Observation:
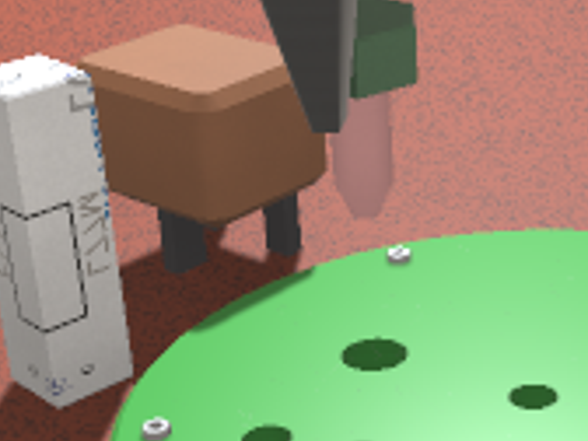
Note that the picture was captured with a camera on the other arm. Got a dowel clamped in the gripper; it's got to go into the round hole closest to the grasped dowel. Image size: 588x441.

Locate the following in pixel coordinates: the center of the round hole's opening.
[374, 354]
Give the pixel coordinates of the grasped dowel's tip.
[365, 212]
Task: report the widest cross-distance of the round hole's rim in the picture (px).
67 px
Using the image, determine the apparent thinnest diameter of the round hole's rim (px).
32 px
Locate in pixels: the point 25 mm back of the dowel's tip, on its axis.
[357, 63]
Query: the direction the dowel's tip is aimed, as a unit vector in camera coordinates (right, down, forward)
[0.04, 0.87, 0.50]
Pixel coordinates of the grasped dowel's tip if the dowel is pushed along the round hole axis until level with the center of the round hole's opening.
[375, 366]
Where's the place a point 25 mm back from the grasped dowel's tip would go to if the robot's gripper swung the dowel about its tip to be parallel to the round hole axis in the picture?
[355, 60]
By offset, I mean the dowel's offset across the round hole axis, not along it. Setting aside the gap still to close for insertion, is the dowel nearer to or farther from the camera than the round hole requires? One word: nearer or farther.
nearer
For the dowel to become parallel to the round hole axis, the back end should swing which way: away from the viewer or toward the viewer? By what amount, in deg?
away, 3 degrees
